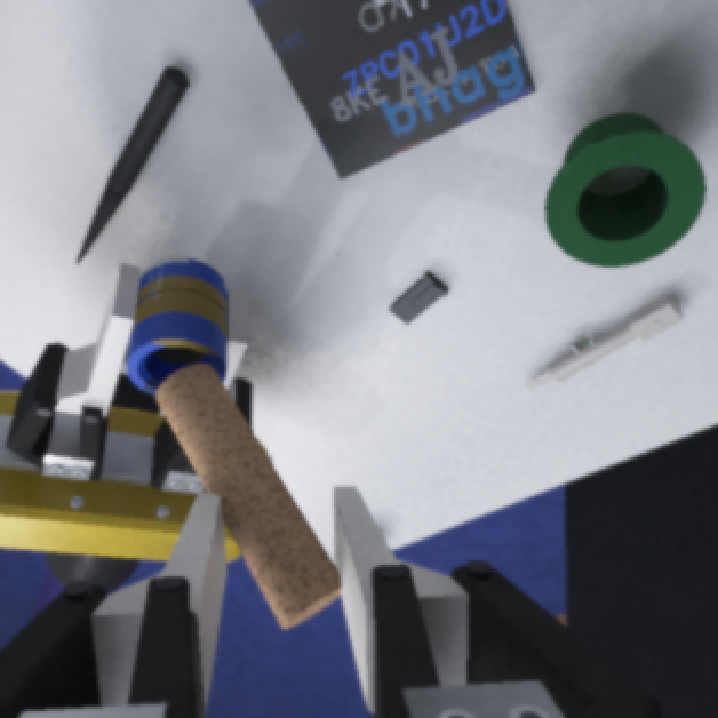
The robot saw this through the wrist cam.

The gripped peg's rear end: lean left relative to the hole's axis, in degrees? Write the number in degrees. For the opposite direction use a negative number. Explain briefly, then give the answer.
Tip at x=186, y=385
50 mm back along its center line: x=276, y=539
If it were straight, that would be at x=175, y=559
The difference has a component of 100.7 px right
At about 4.21 px/mm, that's 100.7 / 4.21 = 23.9 mm
Its rear end leans asin(23.9 / 50) = 29° that way, so its tip points left
Answer: -29
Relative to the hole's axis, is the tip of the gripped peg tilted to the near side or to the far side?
near side
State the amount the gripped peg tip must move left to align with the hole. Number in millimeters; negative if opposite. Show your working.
Tip at x=186, y=385, hole at x=177, y=371
Gap along the axis ≈ 4.4 mm
Pushed straight in, it lands at x=186, y=372
Its miss has a component of 9.5 px right
Scale that way ≈ 3.6 px/mm
Offset = 9.5 / 3.6 = 2.6 mm
Answer: 2.6
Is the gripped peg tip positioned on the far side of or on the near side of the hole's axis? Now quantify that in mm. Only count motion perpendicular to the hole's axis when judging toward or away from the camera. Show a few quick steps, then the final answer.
Tip at x=186, y=385, hole at x=177, y=371
Gap along the axis ≈ 4.4 mm
Pushed straight in, it lands at x=186, y=372
Its miss has a component of 0.5 px to the far side
Scale that way ≈ 2.16 px/mm
Offset = 0.5 / 2.16 = 0.2 mm
Answer: far side, 0.2 mm
